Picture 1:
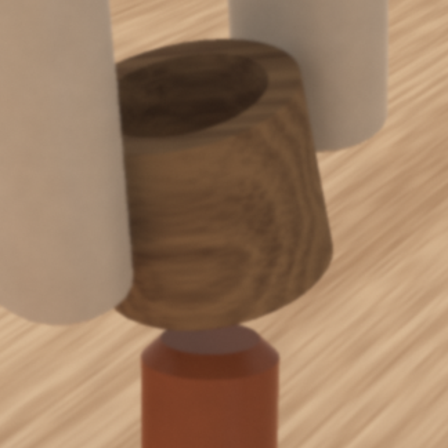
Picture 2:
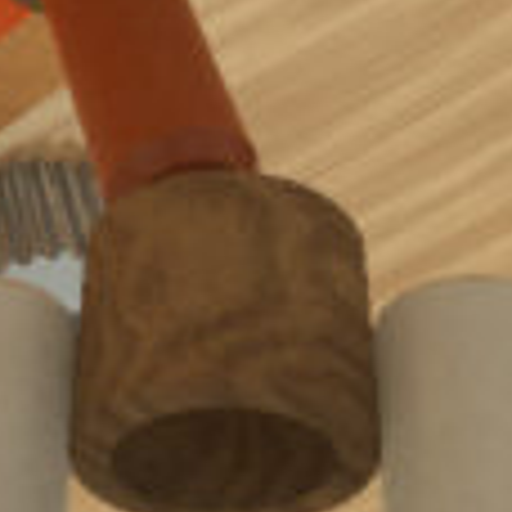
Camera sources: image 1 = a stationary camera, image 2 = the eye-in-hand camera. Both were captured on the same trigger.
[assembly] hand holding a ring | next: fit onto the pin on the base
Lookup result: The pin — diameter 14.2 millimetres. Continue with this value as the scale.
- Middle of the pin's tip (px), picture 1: [210, 337]
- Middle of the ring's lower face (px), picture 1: [218, 268]
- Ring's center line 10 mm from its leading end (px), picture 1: [200, 182]
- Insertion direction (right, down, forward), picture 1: [0.00, 0.93, 0.36]
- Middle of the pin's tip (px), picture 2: [189, 200]
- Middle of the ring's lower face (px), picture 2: [225, 258]
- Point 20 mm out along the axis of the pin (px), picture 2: [259, 382]
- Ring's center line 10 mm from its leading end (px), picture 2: [225, 357]
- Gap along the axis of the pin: 7.2 mm
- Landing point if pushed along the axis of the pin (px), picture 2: [201, 197]
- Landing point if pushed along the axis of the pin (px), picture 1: [218, 335]
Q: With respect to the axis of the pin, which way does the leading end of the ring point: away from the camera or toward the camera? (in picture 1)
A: Away
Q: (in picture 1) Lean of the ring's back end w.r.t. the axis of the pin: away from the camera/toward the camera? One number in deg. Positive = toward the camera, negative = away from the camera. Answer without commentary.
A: +13
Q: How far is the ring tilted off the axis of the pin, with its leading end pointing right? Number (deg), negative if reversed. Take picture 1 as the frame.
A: +11
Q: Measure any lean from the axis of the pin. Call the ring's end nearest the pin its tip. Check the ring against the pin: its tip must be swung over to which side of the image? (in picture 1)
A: Left
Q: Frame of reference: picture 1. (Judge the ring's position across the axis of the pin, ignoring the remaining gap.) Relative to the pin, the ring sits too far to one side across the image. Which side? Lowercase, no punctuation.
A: right
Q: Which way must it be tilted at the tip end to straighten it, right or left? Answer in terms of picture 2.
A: left
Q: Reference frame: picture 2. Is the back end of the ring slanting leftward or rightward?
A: It slants leftward.
